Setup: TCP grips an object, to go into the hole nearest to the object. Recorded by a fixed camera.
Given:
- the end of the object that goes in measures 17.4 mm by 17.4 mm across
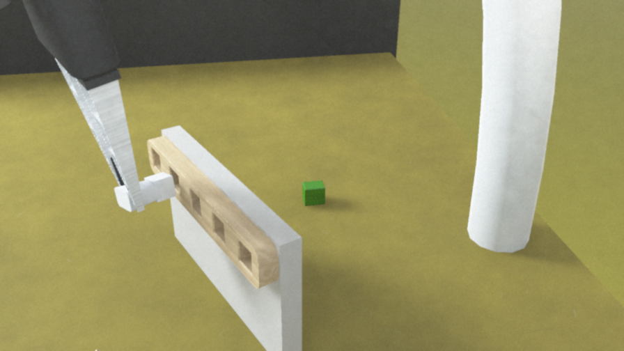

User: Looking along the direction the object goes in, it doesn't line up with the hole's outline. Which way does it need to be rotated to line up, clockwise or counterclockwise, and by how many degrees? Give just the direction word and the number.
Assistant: clockwise 15

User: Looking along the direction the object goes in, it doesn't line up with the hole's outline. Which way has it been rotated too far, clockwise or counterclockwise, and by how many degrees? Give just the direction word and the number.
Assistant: counterclockwise 15

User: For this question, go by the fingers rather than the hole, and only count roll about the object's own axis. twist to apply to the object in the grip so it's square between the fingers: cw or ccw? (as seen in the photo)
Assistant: cw

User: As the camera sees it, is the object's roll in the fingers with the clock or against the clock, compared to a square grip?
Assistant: against the clock

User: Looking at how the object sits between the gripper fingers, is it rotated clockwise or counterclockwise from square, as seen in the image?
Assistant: Counterclockwise

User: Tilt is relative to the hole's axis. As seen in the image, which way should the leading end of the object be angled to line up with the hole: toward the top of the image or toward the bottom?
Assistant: bottom

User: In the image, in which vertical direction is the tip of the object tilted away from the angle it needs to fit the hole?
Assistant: Up

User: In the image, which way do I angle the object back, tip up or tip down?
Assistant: Tip down

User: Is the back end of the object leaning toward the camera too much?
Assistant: Yes
